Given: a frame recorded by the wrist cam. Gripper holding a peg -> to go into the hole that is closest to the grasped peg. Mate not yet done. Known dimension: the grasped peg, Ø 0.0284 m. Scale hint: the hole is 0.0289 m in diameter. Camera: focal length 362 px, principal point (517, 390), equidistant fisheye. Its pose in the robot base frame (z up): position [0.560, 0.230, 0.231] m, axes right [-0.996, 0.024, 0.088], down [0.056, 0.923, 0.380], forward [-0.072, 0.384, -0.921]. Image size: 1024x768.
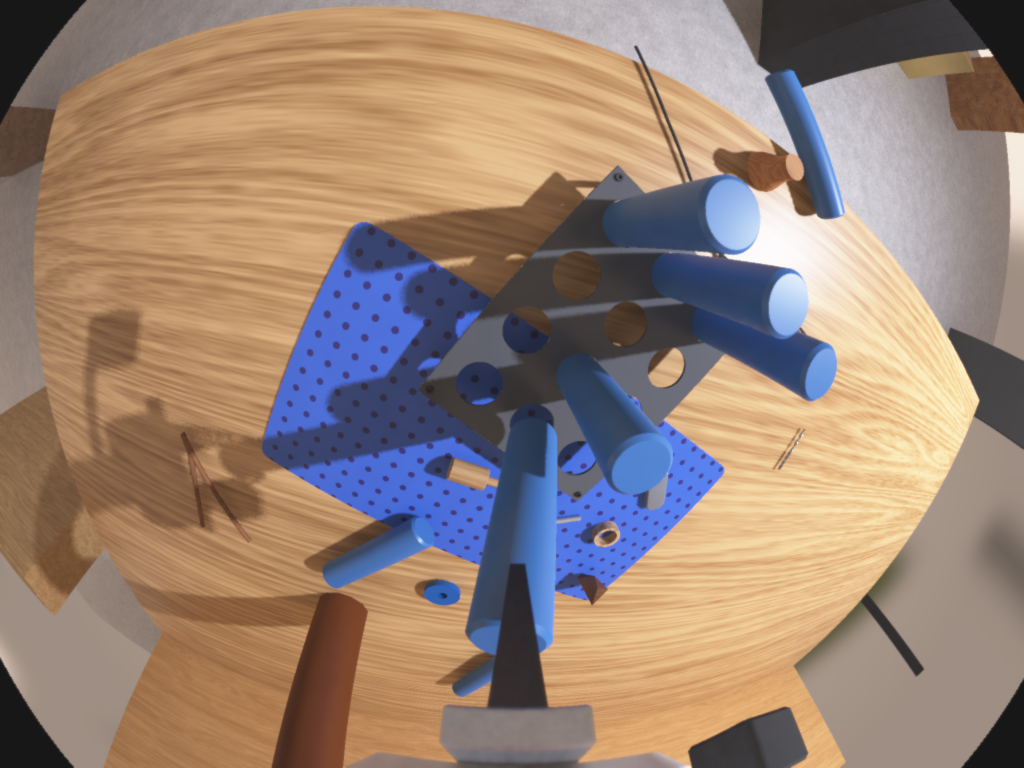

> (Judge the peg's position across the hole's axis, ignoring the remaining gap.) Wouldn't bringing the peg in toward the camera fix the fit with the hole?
No

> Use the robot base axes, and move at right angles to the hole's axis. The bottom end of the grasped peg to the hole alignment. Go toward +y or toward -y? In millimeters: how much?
+y, 2 mm

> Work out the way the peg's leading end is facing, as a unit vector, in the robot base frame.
[-0.18, -0.03, -0.98]

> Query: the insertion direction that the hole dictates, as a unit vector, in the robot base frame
[0.00, 0.00, -1.00]

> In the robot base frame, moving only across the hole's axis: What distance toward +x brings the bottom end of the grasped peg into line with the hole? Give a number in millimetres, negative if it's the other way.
-2

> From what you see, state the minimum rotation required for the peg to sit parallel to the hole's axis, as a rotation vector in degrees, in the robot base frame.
[1, -10, 0]

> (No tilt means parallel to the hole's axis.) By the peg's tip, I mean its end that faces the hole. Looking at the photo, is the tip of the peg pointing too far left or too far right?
It's pointing too far right.

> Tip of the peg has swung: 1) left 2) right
2

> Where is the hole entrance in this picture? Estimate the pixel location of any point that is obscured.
(532, 424)

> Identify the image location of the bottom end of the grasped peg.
(532, 437)

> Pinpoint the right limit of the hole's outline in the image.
(553, 418)

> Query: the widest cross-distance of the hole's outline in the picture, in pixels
45 px

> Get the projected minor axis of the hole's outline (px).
39 px

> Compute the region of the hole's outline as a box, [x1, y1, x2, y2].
[509, 404, 554, 443]

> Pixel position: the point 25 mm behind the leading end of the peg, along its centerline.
(530, 462)

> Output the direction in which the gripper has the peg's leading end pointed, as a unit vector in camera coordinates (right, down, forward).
[0.09, -0.41, 0.91]

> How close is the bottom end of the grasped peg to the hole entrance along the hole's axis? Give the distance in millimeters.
21 mm

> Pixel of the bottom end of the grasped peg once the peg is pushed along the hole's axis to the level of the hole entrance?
(528, 421)

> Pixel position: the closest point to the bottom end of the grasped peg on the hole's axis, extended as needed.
(536, 440)
